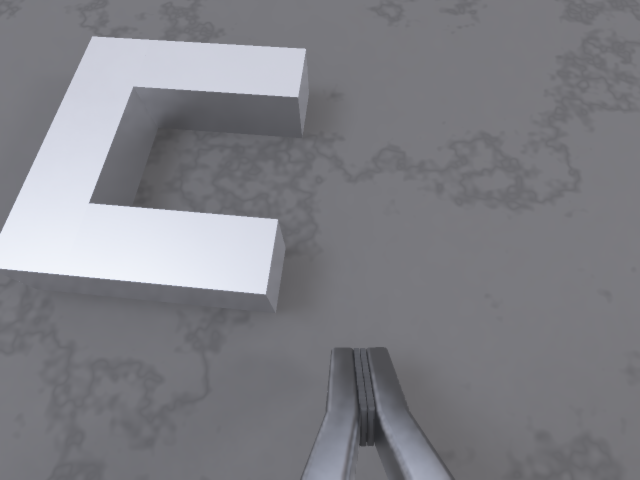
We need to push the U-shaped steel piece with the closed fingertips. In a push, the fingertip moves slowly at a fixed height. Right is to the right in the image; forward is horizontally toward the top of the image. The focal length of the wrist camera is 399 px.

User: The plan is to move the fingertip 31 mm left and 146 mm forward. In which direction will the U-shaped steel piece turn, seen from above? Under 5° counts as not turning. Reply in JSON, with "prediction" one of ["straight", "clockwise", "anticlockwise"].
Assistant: {"prediction": "anticlockwise"}

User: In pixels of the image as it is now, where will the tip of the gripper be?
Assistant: (283, 47)

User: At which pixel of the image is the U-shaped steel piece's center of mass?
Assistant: (158, 162)

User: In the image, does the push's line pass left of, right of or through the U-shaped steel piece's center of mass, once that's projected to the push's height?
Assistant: Right of it

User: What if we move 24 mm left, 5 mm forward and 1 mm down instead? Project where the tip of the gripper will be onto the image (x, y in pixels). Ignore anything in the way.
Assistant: (289, 348)

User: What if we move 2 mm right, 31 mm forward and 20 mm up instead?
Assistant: (364, 256)

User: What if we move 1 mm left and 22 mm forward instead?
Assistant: (355, 300)

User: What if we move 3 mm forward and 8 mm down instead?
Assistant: (357, 356)

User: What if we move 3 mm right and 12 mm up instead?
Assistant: (373, 359)

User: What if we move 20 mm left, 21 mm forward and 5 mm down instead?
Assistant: (300, 304)
